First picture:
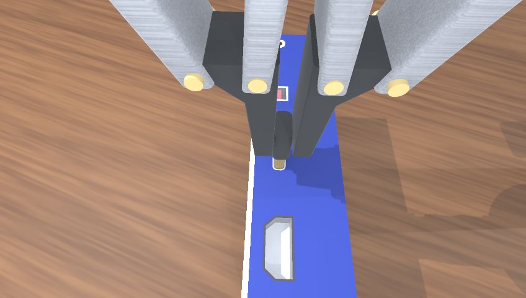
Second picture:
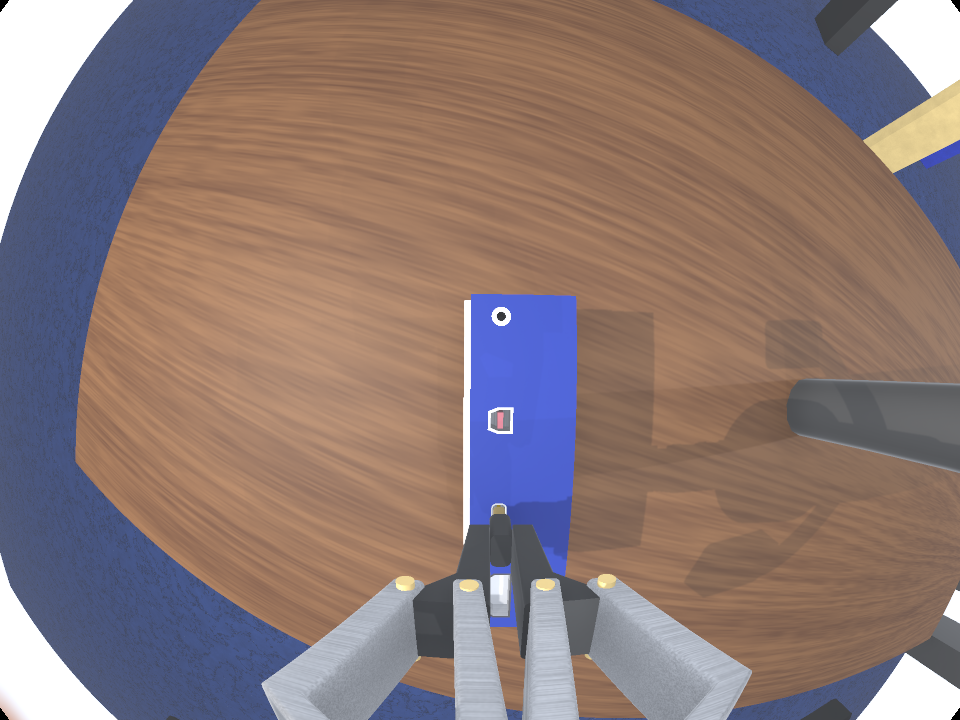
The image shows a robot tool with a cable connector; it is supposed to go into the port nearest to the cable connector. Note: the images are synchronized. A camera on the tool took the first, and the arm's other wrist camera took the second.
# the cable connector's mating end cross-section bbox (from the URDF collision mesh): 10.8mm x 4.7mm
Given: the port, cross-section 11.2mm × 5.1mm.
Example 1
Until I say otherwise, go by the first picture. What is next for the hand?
It's lined up and straight, so push it straight in.
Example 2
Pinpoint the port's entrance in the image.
(279, 158)
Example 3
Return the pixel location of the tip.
(279, 157)
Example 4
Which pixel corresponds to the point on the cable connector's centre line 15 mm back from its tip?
(281, 141)
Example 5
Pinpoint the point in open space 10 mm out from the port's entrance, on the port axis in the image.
(280, 148)
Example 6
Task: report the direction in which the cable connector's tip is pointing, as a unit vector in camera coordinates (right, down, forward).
[0.00, 0.47, 0.88]
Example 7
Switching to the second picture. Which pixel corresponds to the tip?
(498, 518)
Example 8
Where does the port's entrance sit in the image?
(498, 517)
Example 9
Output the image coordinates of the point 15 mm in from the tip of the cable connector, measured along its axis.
(499, 534)
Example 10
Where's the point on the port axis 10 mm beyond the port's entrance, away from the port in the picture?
(499, 527)
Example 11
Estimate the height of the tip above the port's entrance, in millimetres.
1.5
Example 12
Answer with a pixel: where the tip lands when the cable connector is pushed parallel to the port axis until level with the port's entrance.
(498, 517)
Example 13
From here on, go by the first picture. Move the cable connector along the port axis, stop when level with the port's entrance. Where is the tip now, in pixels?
(279, 158)
